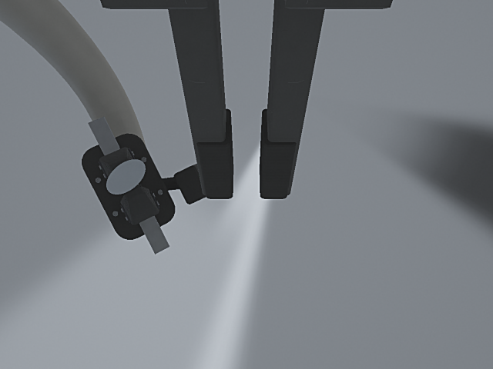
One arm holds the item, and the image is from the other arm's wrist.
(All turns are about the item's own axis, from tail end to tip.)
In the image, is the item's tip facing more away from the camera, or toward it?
toward

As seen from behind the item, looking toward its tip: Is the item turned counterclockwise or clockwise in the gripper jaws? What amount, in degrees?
16° clockwise

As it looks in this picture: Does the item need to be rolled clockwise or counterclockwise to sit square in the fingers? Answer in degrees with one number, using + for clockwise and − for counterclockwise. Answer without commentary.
16

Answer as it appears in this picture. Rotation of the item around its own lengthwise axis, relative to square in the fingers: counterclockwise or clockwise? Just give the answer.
counterclockwise

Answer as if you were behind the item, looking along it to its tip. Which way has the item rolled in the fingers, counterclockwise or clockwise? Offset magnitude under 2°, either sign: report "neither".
clockwise
